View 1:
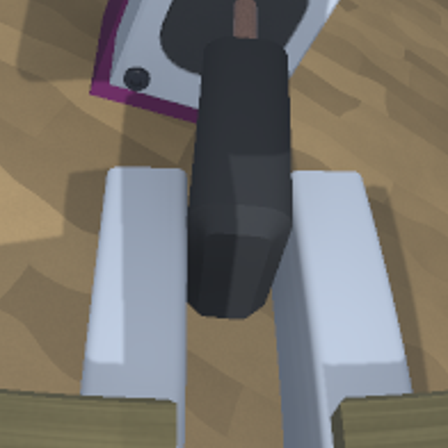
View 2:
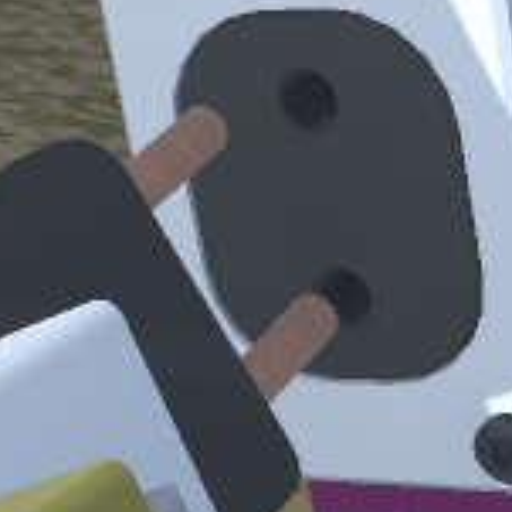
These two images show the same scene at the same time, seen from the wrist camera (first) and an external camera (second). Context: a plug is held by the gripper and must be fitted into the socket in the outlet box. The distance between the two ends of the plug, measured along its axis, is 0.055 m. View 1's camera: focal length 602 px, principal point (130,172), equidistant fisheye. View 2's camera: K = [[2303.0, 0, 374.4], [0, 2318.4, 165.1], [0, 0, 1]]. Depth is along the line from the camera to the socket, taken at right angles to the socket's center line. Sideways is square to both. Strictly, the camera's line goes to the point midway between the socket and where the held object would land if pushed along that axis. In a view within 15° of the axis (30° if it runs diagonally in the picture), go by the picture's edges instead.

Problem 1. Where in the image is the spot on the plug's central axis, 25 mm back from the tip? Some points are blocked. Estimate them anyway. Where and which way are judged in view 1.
(238,132)
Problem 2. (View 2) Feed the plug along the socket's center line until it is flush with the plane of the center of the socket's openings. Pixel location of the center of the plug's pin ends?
(320,175)
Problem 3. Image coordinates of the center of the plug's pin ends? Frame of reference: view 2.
(264,220)
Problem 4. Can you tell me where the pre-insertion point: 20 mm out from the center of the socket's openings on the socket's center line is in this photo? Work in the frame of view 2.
(219,289)
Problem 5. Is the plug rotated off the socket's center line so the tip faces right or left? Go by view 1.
Right
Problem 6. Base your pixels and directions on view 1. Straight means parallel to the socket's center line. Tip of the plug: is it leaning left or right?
Right.
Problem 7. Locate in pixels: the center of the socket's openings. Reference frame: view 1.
(233,20)
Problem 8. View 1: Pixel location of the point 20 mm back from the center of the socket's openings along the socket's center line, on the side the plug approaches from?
(239,76)
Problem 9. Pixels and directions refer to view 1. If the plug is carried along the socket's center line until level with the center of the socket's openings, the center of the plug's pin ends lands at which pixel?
(237,11)
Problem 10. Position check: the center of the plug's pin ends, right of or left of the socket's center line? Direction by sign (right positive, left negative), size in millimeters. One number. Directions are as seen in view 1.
1.2
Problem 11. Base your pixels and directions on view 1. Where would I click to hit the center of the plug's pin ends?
(241,40)
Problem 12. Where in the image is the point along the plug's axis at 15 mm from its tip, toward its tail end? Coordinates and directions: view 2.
(174,307)
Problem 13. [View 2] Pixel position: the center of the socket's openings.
(325,201)
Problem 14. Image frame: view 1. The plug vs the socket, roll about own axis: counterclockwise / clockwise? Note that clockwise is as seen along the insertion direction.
Counterclockwise
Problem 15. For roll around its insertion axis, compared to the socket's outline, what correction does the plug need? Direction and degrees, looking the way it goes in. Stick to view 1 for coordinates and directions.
Clockwise 20°
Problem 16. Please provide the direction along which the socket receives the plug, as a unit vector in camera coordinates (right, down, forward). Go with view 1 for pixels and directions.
[0.06, -0.75, 0.66]
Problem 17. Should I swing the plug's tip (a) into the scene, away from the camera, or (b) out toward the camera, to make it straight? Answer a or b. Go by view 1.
a
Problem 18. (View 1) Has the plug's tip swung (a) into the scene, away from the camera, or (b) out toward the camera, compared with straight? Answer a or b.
b
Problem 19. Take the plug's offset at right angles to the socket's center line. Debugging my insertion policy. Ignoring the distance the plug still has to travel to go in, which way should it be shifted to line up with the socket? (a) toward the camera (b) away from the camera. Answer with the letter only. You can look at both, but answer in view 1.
b
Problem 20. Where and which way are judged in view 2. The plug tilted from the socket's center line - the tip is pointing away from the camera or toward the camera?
Toward
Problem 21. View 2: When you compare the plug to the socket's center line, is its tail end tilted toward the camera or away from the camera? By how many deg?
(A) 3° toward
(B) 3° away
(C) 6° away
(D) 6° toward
C
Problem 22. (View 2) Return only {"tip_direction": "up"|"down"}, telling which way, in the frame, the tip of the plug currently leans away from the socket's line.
{"tip_direction": "up"}
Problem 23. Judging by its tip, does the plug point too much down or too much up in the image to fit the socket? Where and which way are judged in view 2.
up
